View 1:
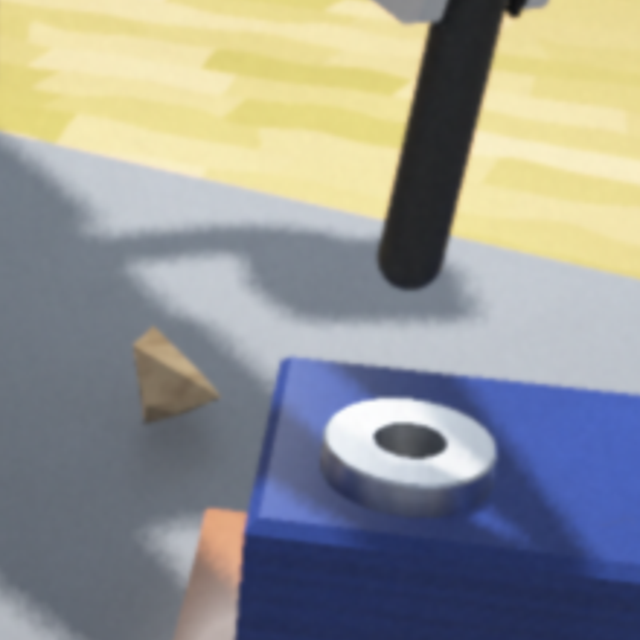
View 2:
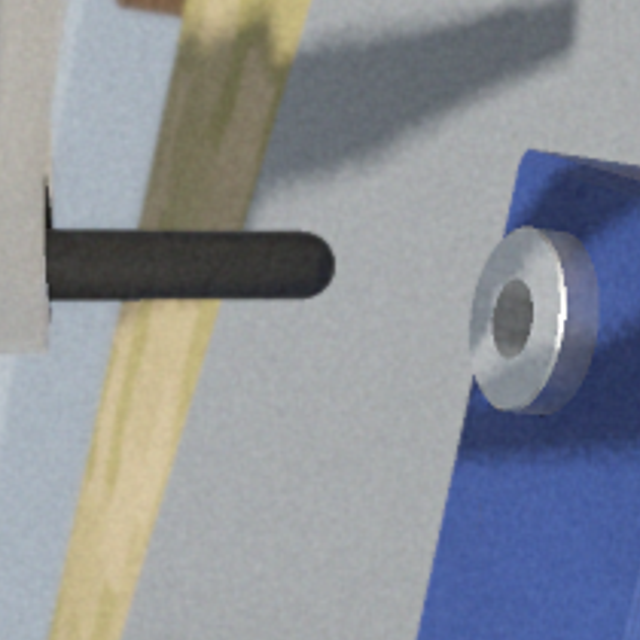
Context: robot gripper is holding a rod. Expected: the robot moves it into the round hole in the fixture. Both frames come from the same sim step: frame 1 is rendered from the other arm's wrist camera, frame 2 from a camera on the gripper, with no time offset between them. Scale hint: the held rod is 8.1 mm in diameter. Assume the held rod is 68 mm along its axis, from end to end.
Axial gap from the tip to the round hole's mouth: 23 mm
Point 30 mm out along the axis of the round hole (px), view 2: [279, 291]
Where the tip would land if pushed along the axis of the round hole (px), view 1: [383, 448]
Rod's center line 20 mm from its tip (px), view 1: [439, 132]
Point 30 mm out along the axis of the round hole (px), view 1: [437, 227]

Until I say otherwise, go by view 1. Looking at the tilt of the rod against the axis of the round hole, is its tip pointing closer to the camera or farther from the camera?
Closer

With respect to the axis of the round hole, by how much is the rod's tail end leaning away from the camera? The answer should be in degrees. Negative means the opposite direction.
4
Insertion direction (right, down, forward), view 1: [-0.02, 0.87, 0.49]

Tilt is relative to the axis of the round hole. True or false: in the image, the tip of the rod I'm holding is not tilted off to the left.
False

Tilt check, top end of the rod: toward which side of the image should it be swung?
Left

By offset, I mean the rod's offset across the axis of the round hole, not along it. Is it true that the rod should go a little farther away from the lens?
Yes

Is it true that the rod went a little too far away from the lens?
No
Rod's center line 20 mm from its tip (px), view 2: [171, 265]
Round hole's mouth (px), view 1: [410, 440]
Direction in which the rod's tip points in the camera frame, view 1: [-0.13, 0.88, 0.45]
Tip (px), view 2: [332, 265]
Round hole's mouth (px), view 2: [512, 318]
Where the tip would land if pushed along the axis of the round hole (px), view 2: [506, 287]
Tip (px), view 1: [403, 287]
